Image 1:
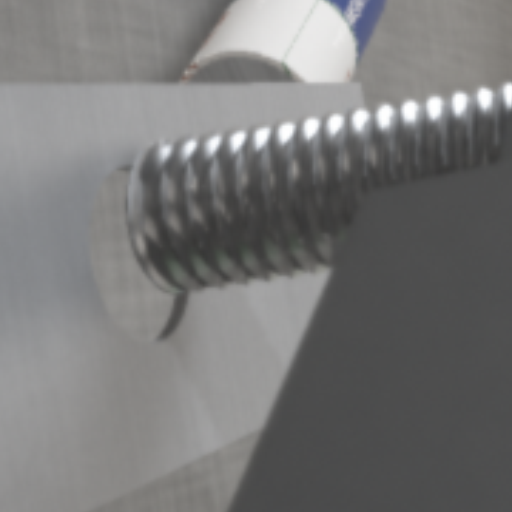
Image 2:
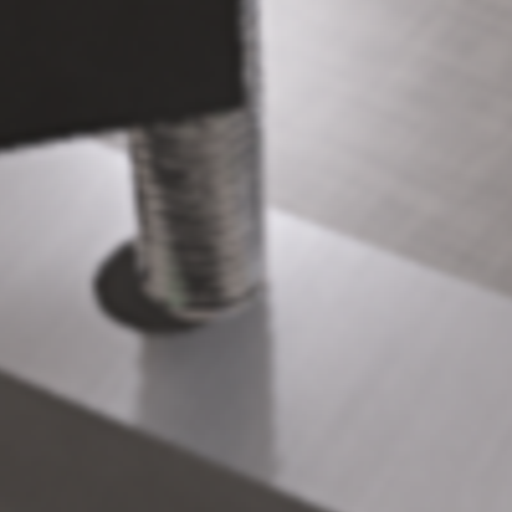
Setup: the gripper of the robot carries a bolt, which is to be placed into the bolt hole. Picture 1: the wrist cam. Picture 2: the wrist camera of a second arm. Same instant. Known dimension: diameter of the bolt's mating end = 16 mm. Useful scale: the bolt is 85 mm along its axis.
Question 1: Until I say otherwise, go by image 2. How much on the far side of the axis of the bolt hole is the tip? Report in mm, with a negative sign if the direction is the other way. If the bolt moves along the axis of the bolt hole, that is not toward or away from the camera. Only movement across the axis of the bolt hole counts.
0
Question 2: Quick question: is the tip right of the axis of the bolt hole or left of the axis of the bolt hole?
right
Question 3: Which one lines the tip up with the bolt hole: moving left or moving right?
left
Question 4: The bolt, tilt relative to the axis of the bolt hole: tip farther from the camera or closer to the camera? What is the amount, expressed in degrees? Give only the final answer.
farther, 4 deg
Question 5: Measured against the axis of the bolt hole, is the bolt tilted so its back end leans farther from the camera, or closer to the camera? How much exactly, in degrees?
closer, 4 deg
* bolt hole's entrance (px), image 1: (142, 253)
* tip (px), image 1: (163, 217)
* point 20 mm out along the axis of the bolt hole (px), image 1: (330, 214)
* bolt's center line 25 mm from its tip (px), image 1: (400, 180)
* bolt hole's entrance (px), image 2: (164, 281)
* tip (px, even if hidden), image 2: (204, 272)
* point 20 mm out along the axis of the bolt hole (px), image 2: (152, 162)
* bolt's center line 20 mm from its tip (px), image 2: (197, 160)
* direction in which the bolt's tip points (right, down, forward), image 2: [0.00, 0.65, 0.76]
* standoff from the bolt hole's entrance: 1 mm
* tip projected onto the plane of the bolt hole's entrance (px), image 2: (205, 276)
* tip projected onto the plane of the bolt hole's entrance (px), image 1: (158, 219)
